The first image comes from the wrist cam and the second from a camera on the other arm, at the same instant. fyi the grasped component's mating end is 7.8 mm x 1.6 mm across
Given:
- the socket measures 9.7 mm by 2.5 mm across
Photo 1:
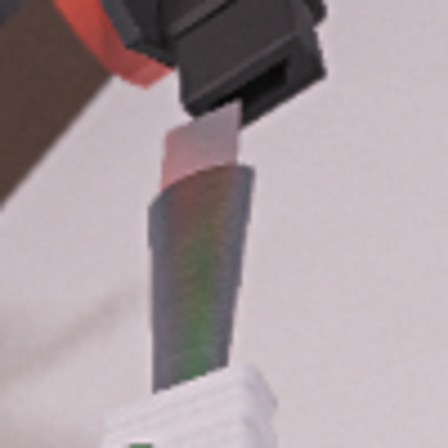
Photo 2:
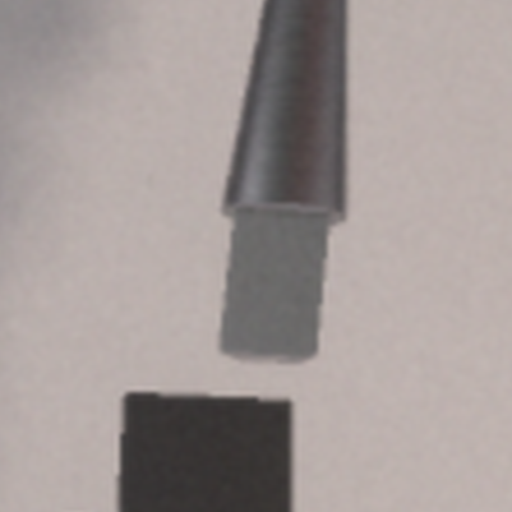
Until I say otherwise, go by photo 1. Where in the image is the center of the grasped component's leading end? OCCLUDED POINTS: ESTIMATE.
(206, 122)

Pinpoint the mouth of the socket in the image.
(254, 91)

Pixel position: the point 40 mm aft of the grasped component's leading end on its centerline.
(190, 385)

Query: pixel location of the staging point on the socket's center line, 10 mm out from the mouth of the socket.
(262, 143)

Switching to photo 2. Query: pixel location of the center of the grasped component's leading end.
(267, 358)

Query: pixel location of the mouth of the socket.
(207, 408)

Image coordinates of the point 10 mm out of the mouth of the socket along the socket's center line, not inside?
(212, 294)

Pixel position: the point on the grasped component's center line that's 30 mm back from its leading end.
(303, 28)

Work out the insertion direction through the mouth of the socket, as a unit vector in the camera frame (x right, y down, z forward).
[-0.02, 0.94, -0.33]

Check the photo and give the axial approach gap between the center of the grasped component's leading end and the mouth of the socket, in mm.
3.7 mm

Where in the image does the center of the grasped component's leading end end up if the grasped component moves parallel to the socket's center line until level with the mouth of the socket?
(266, 402)

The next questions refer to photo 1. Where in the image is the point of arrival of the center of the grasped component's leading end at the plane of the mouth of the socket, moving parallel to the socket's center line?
(204, 103)

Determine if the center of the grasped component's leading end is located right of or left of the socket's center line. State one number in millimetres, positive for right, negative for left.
-4.8

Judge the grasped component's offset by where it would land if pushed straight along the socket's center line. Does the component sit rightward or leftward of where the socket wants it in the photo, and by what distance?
Leftward, 4.8 mm

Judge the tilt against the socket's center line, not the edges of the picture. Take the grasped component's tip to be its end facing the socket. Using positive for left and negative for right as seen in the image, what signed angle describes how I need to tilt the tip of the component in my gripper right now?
5°

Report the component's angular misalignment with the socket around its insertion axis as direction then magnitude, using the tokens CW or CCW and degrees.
CW 8

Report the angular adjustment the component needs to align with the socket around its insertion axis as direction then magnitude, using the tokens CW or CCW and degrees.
CCW 8

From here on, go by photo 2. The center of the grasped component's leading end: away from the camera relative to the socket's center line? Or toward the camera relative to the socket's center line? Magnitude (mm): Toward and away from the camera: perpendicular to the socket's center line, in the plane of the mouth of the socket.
toward, 1.6 mm
